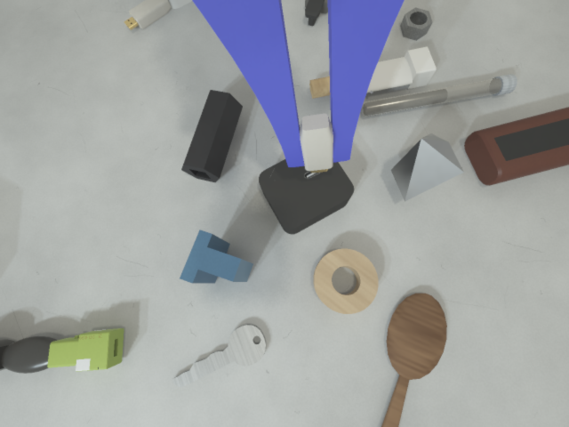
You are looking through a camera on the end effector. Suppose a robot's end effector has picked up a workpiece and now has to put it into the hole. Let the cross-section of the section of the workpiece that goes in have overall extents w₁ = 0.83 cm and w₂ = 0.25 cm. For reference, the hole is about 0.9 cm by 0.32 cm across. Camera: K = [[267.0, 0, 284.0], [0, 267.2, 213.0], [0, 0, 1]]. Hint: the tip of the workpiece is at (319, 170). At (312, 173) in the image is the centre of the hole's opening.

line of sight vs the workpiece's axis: 30°
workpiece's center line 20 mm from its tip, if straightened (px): (322, 150)
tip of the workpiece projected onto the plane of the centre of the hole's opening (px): (317, 181)
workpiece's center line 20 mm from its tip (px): (317, 145)
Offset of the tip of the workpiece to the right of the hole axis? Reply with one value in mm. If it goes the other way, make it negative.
3
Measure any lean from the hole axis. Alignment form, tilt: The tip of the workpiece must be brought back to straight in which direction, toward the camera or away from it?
The tip must be brought back 6° away from the camera.
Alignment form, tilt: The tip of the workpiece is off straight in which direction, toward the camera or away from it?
The tip is off straight by 6° toward the camera.
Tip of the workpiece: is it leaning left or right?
Right.
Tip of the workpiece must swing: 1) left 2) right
1
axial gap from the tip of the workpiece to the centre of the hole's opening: 14 mm
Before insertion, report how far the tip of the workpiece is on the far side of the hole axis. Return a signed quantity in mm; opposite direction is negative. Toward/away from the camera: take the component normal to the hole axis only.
-4
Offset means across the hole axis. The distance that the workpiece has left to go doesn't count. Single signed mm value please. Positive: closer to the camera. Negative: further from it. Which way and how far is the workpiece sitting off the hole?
4
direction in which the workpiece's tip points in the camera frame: [0.16, 0.36, 0.92]
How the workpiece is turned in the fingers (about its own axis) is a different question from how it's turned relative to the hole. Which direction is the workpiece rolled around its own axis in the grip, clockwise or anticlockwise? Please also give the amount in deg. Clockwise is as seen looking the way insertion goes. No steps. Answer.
0°
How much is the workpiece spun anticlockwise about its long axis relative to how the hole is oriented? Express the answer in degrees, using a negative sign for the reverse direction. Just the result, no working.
-26
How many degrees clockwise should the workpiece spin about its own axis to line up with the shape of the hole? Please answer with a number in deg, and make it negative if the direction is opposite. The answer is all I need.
-26
